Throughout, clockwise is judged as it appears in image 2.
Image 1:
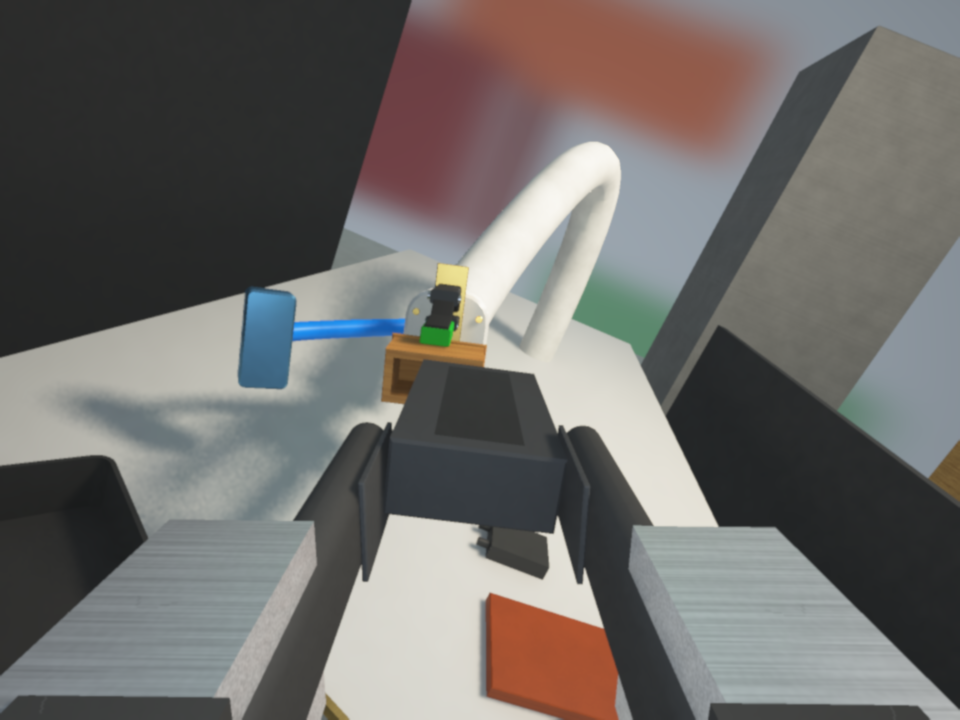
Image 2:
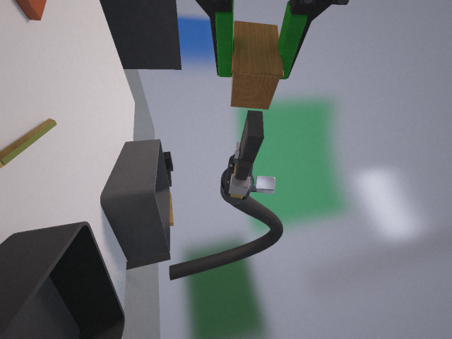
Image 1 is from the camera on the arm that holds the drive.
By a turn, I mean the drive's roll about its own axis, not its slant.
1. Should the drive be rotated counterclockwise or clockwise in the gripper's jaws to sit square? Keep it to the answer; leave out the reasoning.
Clockwise
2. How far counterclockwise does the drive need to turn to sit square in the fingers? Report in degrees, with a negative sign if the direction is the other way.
-7
